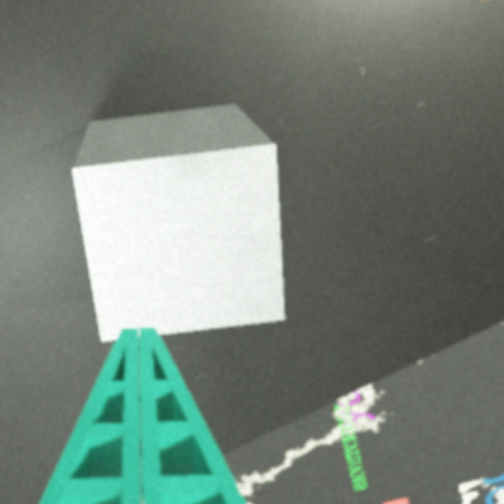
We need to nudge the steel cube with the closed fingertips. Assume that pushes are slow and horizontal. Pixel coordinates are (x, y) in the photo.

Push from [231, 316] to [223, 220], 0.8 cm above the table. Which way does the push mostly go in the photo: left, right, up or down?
up

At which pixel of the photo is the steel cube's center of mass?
[175, 209]

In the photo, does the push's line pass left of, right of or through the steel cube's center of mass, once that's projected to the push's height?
Right of it

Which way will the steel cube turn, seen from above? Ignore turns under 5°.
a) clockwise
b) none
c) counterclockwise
c
